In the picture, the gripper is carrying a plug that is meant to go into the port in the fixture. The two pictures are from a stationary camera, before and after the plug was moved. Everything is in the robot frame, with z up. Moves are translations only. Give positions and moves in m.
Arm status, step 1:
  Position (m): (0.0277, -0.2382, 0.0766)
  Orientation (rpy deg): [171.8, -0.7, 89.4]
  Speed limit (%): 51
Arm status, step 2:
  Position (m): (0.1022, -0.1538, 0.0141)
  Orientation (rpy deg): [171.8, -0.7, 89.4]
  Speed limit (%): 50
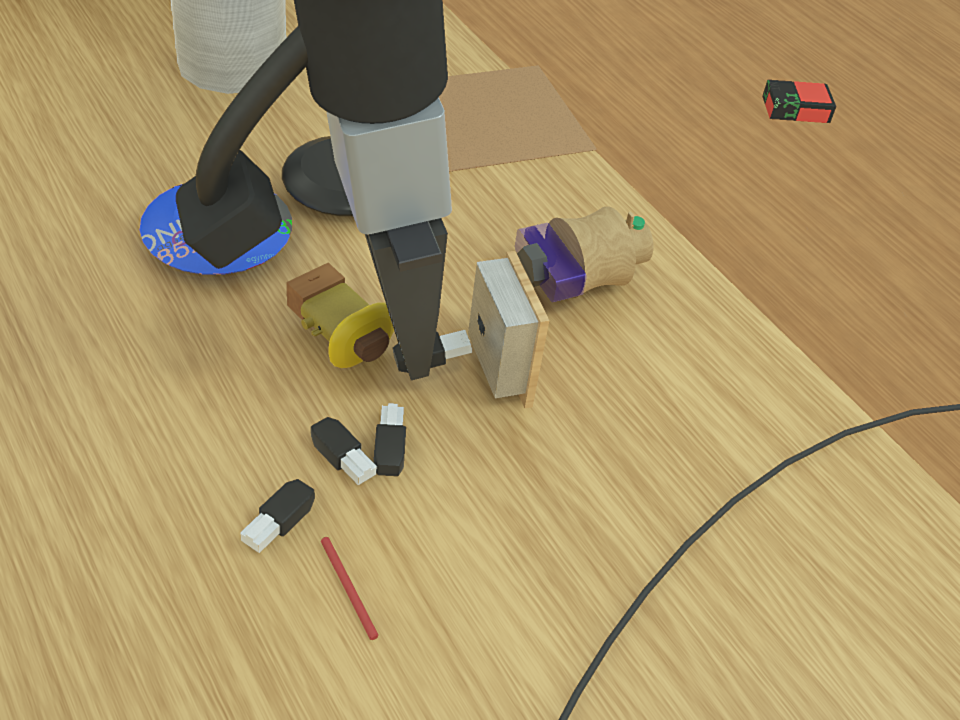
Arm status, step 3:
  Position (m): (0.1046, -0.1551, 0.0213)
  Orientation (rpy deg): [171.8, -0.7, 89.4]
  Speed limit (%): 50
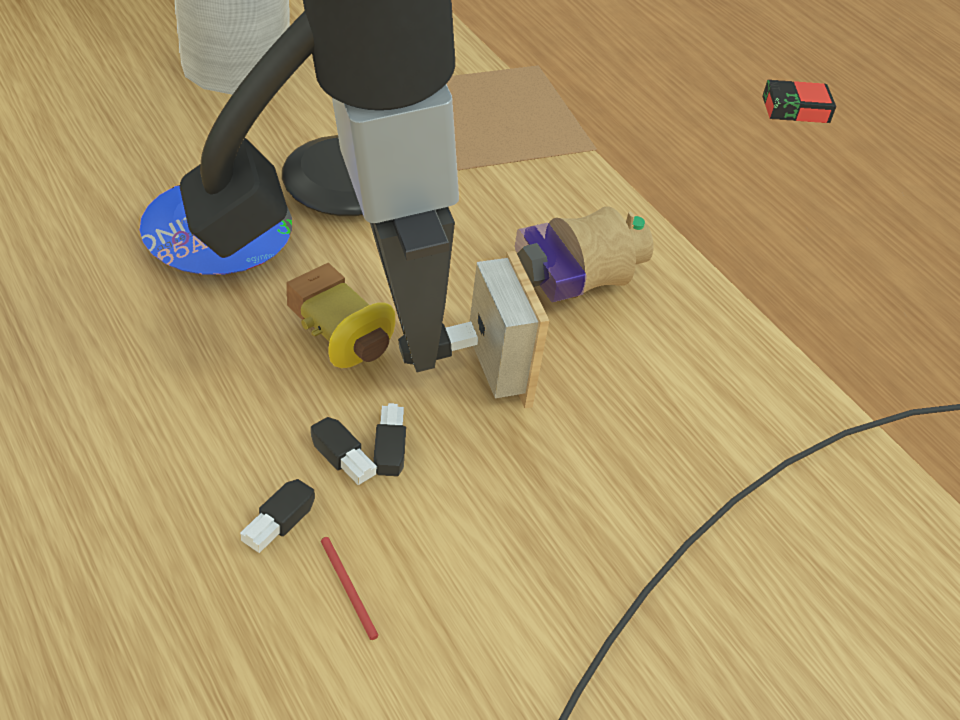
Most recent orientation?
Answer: [171.8, -0.7, 89.4]
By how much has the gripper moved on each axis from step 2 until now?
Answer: (0.0024, -0.0013, 0.0072)
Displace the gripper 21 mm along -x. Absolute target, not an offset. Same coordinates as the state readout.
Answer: (0.0836, -0.1551, 0.0213)
